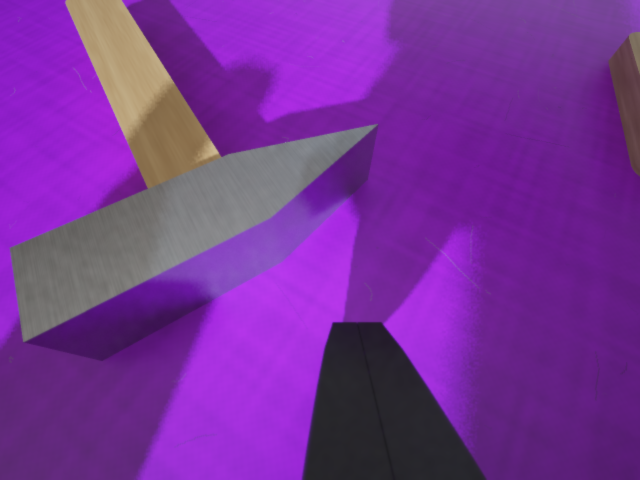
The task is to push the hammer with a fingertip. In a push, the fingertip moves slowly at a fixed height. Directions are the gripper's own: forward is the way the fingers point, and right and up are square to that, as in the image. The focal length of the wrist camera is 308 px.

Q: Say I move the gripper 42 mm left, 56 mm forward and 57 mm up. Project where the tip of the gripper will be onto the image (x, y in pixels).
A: [247, 148]

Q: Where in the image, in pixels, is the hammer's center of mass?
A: [198, 218]

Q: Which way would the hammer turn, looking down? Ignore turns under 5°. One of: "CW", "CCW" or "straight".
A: CCW
